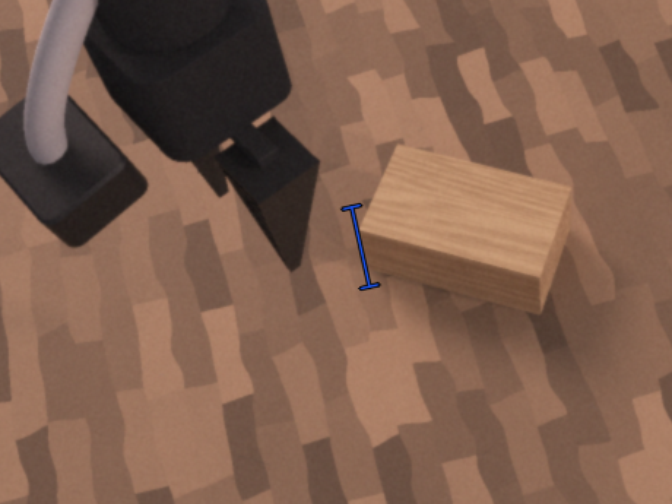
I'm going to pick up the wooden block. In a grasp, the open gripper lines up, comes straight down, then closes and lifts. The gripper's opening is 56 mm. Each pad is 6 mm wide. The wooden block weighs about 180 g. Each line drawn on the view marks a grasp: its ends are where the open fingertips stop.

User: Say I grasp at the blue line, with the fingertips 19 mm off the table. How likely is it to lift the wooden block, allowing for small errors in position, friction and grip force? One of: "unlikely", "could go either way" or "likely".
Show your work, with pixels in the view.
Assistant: Open fingertips: (351, 207) and (369, 286)
Way in: clear.
The fingers overlap it by 25 mm from their tips.
They meet a corner or a slope.
That's too steep for friction to hold.
Answer: unlikely
